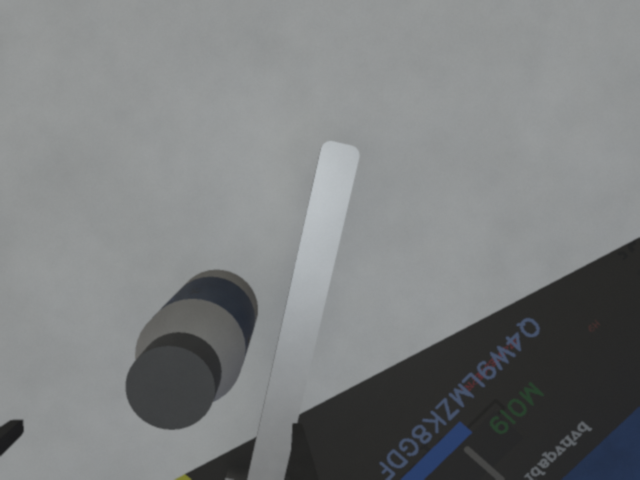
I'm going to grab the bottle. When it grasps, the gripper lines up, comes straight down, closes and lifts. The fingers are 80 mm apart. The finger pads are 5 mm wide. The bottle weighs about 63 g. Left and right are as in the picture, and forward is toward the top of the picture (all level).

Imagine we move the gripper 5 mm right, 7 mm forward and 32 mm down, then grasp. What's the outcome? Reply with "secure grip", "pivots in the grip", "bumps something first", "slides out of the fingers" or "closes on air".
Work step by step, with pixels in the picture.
Open fingertips: (86, 361) and (309, 365)
Their height above the table: 62 mm
Way in: clear.
The fingers overlap it by 24 mm from their tips.
Width at the pads: 36 mm
Once gripped, the pads press on it about 25° from head-on.
Weight: about 63 g
Center of mass: (201, 336), 2 mm horizontally from the middle of where it's gripped
The pads can hold that.
Answer: secure grip
